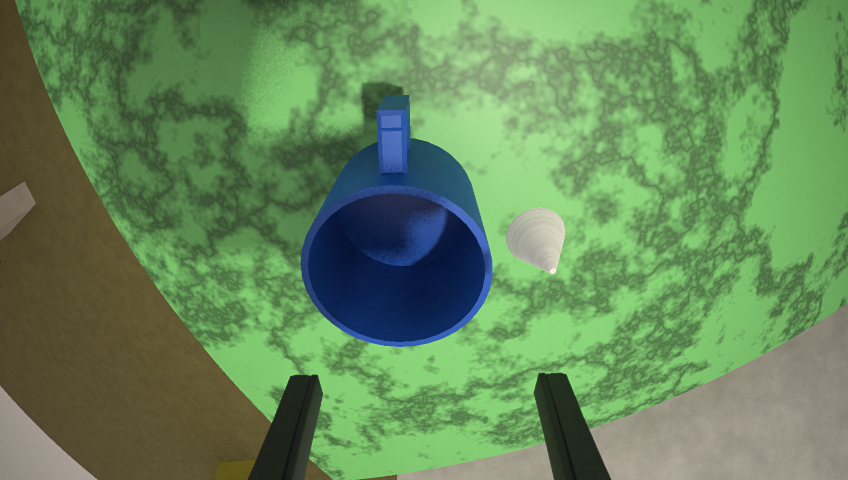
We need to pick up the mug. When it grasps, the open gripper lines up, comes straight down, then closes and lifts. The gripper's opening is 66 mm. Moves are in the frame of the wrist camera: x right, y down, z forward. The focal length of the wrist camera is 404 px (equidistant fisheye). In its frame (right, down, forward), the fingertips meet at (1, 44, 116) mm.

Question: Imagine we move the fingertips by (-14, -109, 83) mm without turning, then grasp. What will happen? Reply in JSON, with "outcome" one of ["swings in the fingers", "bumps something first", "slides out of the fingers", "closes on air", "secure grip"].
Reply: {"outcome": "secure grip"}
